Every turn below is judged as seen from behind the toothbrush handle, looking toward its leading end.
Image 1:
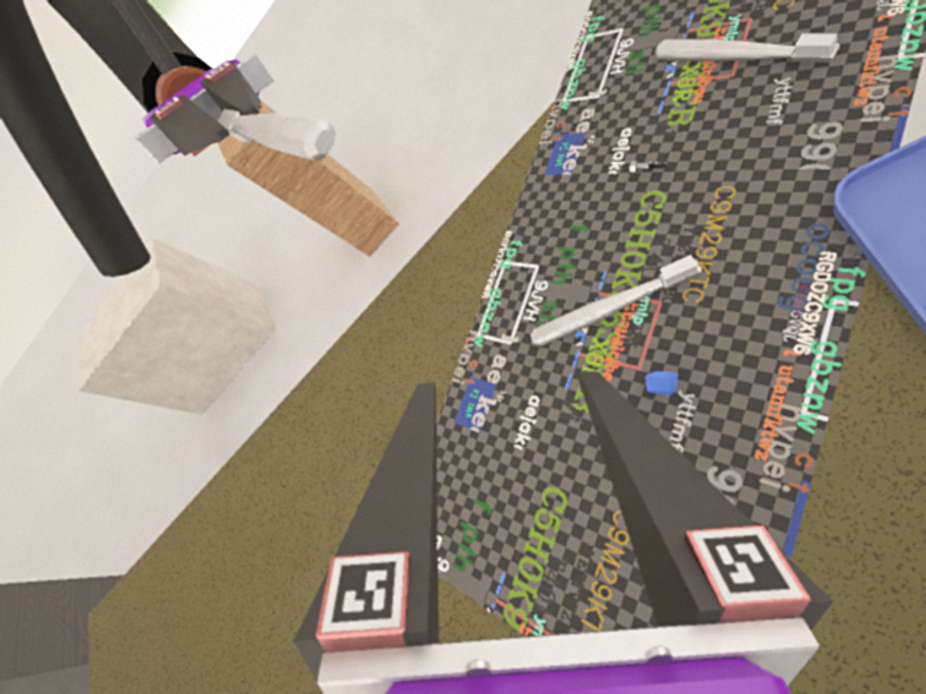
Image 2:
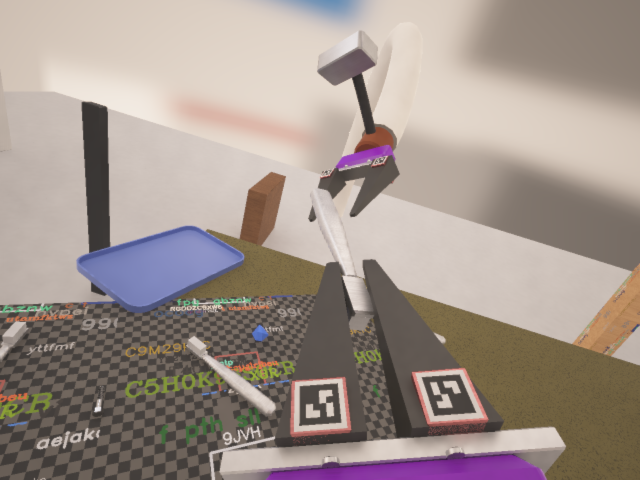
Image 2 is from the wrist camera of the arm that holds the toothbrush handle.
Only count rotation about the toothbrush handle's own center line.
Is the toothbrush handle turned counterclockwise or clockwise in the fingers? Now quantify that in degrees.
19.4 degrees clockwise
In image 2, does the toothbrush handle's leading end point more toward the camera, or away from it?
Away
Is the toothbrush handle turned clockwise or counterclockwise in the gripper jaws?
Clockwise
